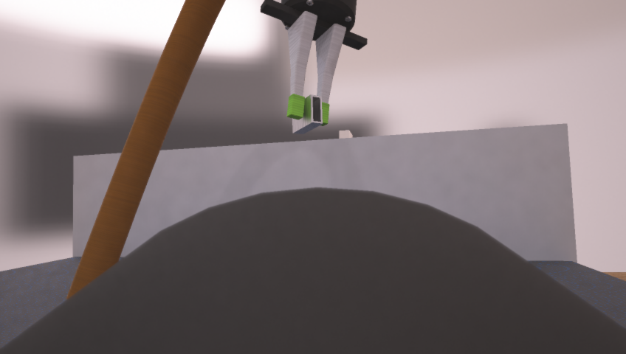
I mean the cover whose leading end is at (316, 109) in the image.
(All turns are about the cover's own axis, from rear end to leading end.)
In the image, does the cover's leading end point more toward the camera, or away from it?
toward
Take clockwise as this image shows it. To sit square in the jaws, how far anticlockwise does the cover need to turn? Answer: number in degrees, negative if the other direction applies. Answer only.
-6.9
